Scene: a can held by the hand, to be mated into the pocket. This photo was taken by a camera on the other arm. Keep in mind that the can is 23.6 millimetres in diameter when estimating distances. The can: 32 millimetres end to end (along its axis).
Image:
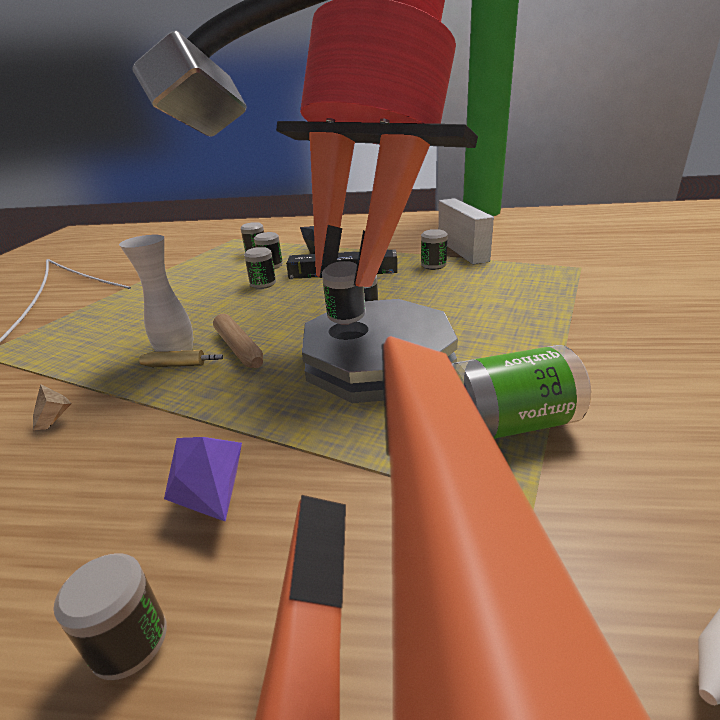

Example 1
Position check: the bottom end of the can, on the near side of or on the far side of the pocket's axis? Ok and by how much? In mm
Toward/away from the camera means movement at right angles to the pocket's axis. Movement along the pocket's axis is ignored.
far side, 1.9 mm
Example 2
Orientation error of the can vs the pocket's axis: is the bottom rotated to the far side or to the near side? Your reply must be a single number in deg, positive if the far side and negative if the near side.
+7.3
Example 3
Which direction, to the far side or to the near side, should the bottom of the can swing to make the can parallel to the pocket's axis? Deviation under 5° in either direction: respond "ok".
near side
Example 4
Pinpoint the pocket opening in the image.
(348, 330)
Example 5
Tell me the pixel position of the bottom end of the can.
(346, 315)
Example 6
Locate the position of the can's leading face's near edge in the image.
(347, 324)
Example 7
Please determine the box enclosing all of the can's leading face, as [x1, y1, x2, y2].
[330, 307, 362, 324]
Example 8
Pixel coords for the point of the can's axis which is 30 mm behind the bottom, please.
(342, 271)
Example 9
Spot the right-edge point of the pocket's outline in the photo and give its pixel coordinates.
(368, 328)
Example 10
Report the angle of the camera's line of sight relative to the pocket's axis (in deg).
63.0°
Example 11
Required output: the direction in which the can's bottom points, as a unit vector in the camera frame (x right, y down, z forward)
[0.07, 0.78, 0.62]
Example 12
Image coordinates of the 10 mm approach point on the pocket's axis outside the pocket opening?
(347, 315)
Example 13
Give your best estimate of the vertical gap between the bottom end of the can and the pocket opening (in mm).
9.1 mm
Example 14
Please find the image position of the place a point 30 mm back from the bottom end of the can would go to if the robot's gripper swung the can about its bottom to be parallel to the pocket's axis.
(342, 268)
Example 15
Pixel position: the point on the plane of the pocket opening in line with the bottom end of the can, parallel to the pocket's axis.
(347, 328)
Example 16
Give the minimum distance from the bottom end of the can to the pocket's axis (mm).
1.9 mm
